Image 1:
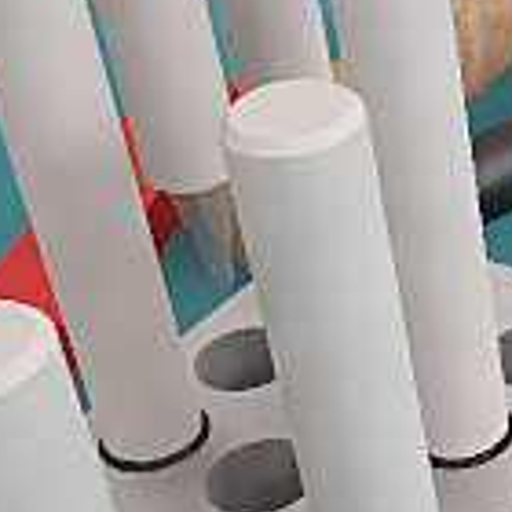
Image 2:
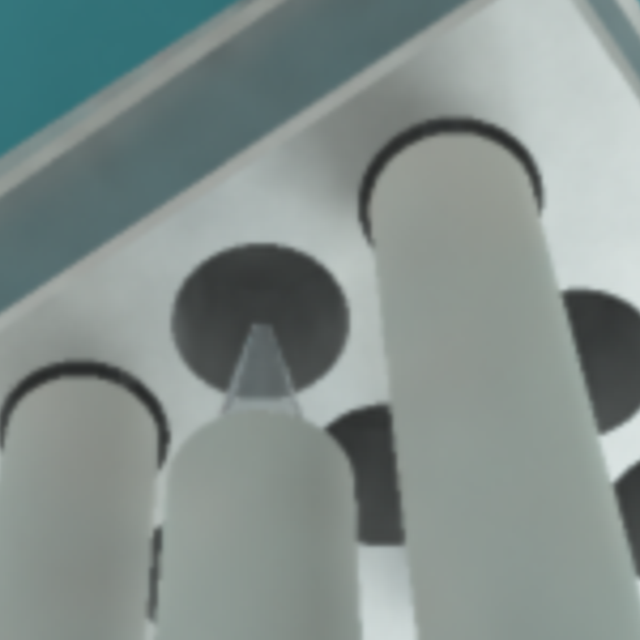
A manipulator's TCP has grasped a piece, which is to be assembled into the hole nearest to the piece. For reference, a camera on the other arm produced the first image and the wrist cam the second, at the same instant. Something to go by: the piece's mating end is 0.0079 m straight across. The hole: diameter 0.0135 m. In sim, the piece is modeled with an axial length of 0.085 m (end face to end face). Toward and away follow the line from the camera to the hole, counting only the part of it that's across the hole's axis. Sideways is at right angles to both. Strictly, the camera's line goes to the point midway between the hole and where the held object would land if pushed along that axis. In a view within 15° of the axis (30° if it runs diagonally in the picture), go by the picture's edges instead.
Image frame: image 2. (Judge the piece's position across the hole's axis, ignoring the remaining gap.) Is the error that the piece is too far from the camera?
No
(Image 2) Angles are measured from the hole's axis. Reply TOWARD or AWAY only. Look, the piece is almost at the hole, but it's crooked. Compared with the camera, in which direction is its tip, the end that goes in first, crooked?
TOWARD
